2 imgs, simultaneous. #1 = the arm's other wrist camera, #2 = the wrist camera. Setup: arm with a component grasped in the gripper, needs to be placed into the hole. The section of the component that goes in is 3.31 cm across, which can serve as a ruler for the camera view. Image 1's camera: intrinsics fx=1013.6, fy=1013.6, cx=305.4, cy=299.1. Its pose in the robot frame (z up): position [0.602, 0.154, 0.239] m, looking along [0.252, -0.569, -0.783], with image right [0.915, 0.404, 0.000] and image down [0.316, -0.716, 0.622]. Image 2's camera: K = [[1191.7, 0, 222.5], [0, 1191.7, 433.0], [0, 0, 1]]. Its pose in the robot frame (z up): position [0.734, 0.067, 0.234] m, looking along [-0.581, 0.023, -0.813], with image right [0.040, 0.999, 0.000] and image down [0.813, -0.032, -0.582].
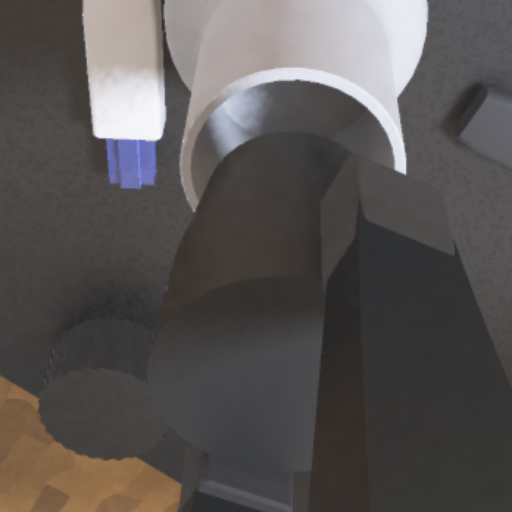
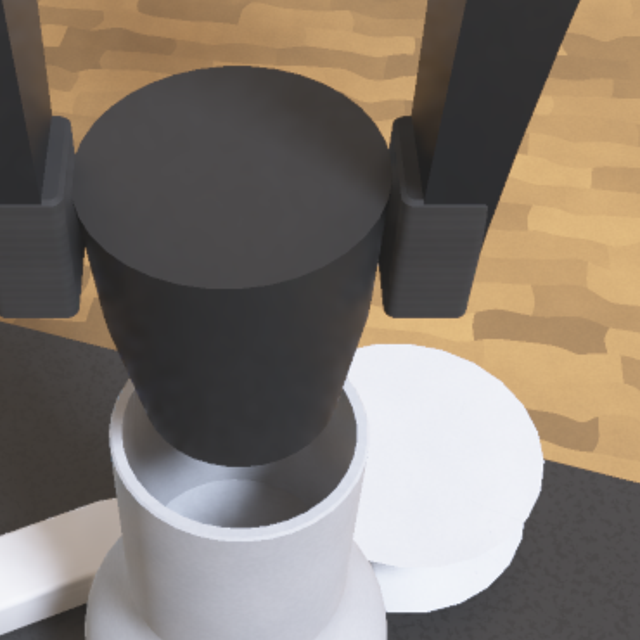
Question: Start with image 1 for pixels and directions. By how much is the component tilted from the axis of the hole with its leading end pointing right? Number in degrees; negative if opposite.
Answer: 0

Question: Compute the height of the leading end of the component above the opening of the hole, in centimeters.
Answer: 0.96

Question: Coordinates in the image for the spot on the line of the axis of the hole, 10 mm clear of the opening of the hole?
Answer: (292, 207)

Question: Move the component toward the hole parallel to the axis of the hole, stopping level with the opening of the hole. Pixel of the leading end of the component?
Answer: (292, 173)

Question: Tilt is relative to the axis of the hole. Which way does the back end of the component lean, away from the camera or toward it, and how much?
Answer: Away from the camera, 2 degrees.

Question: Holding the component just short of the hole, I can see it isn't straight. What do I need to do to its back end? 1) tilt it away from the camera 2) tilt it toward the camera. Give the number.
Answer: 2

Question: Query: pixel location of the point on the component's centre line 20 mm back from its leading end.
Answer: (288, 287)

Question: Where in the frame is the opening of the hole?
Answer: (293, 173)

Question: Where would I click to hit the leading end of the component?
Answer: (291, 205)

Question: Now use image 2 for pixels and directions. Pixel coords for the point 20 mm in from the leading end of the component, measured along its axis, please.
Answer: (235, 285)

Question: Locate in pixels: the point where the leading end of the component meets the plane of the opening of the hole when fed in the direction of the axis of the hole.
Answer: (239, 426)

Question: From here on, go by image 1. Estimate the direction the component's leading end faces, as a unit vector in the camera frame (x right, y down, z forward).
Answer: [0.01, -0.65, 0.76]

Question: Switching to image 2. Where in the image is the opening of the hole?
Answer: (239, 427)

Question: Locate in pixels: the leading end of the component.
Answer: (240, 385)
